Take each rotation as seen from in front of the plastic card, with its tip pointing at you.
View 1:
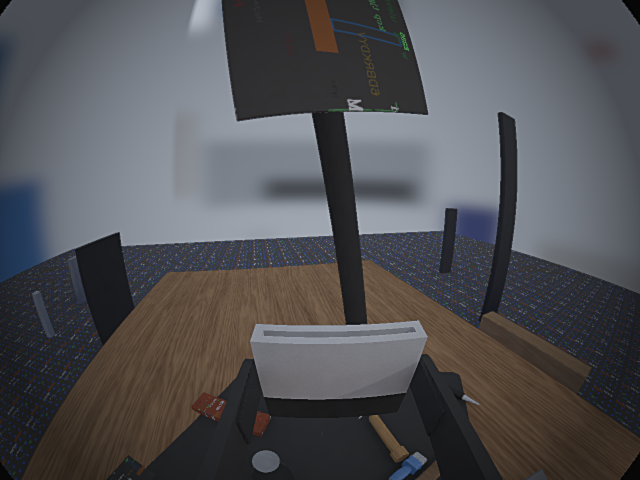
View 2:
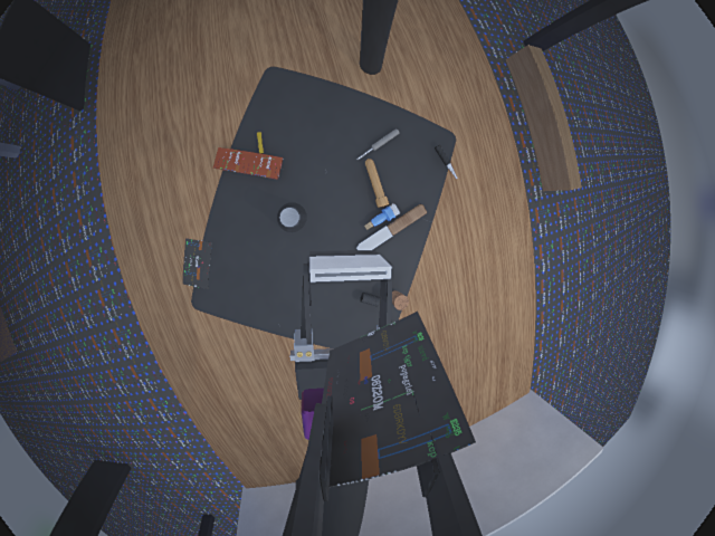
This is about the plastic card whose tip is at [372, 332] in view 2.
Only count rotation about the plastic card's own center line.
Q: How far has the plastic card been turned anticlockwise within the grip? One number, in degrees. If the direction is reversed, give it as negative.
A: -29
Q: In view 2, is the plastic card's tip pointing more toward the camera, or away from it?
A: Away
